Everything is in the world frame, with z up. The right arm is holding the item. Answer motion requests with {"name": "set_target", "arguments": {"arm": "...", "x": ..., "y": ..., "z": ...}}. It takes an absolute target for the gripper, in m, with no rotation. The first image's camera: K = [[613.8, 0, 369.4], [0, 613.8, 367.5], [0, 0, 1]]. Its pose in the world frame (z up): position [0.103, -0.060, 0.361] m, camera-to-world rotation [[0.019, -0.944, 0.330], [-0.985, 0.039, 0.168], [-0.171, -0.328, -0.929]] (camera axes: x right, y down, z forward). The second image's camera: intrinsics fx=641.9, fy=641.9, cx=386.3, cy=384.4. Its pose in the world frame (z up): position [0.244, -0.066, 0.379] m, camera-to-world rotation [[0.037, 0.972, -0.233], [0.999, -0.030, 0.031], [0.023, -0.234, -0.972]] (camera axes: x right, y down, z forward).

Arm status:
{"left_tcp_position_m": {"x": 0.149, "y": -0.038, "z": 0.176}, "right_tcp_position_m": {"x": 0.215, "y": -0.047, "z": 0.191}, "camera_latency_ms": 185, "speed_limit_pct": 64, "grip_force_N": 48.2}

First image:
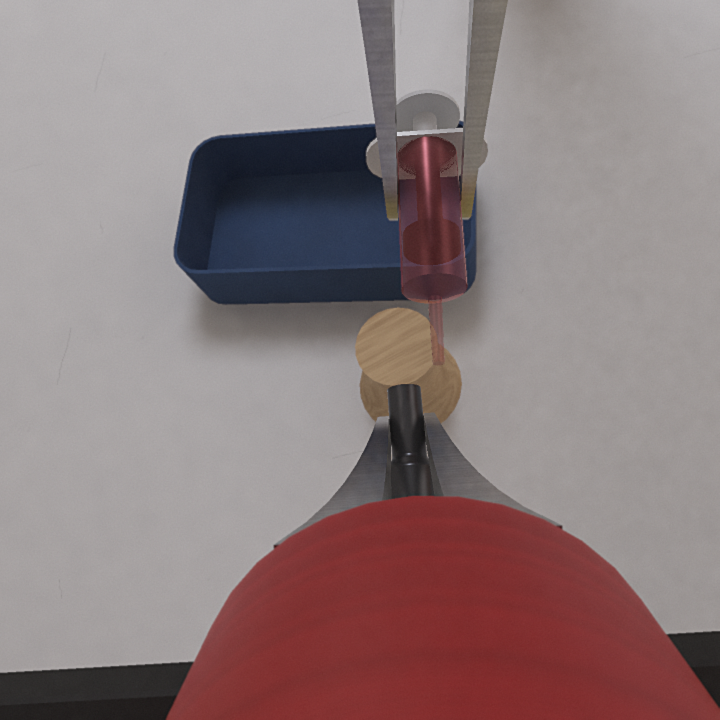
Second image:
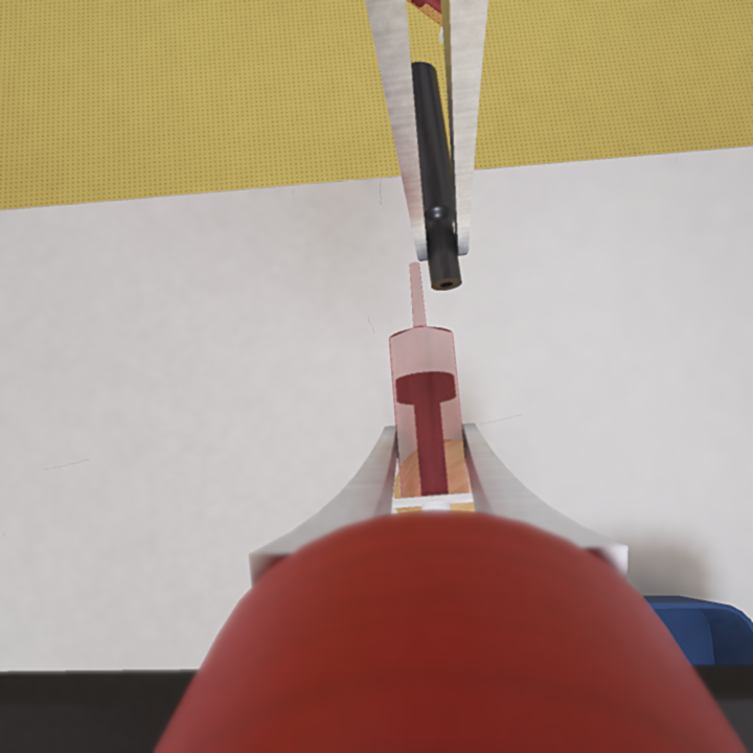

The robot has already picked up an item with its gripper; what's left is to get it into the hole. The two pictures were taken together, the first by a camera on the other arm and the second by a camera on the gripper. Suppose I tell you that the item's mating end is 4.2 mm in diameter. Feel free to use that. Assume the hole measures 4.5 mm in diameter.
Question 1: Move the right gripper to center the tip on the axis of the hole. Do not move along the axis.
{"name": "set_target", "arguments": {"arm": "right", "x": 0.214, "y": -0.035, "z": 0.171}}
